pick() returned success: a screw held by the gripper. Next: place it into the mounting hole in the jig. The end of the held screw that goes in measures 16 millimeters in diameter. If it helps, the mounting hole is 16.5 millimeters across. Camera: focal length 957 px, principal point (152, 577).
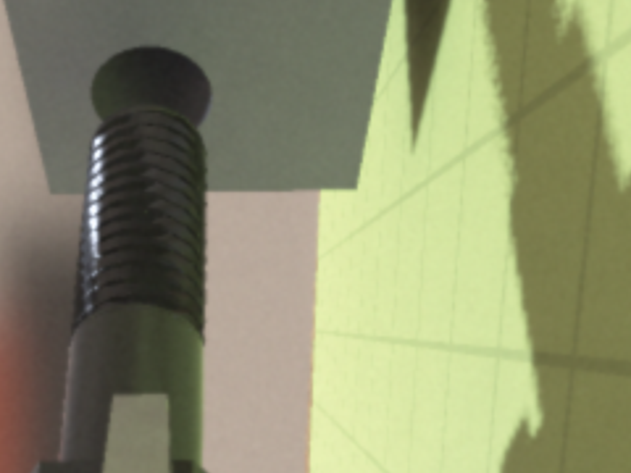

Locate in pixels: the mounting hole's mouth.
(151, 97)

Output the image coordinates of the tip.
(147, 154)

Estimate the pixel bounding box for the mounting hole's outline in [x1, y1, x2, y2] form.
[90, 46, 212, 143]

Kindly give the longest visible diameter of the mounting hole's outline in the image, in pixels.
122 px

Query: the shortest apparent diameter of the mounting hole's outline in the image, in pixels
97 px

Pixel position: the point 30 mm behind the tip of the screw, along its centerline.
(138, 326)

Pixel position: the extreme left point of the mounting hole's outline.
(90, 93)

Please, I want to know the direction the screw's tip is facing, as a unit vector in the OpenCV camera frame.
[0.03, -0.88, 0.47]

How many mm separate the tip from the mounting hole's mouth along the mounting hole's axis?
9 mm

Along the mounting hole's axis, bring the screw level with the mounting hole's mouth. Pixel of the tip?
(150, 98)

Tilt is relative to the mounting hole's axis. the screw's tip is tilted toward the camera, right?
no

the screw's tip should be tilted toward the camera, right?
yes
